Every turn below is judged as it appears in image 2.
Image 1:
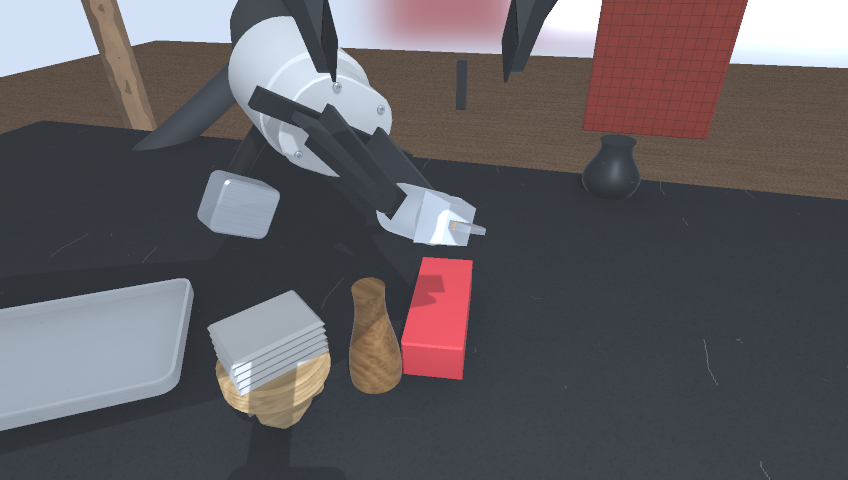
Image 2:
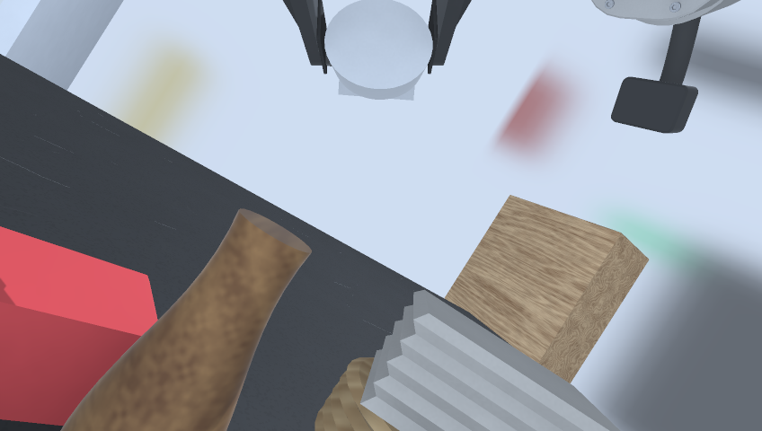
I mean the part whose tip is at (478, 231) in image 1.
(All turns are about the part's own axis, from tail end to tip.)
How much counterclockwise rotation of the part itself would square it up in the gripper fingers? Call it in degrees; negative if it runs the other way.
+4

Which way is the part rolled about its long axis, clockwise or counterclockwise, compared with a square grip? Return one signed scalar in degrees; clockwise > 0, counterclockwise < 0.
+4

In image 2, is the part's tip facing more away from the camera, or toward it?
away
